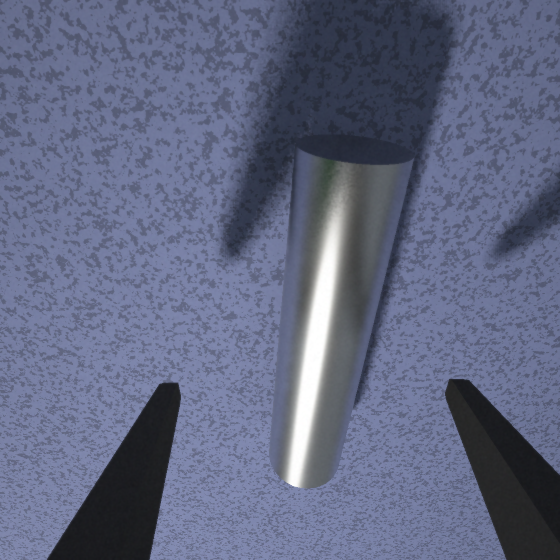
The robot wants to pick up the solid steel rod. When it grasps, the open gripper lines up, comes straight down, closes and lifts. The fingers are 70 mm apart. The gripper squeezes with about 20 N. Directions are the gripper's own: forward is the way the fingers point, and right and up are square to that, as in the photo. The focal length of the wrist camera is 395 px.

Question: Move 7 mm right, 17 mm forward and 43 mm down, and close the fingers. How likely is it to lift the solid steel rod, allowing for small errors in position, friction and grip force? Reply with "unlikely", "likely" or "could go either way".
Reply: could go either way

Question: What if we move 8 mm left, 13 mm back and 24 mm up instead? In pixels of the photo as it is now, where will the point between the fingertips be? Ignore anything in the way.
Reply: (287, 354)

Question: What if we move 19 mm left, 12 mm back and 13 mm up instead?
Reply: (236, 390)

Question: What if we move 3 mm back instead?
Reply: (314, 395)

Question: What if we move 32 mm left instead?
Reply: (191, 389)

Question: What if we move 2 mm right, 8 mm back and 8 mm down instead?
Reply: (321, 435)

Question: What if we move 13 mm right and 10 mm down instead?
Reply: (359, 413)
